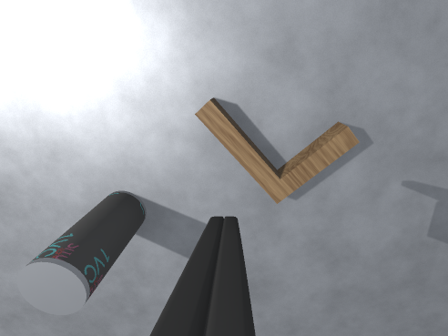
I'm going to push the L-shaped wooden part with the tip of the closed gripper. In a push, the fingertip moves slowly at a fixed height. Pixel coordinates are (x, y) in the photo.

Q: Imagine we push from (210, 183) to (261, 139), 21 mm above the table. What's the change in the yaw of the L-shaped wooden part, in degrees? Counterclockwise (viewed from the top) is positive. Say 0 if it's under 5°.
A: -18
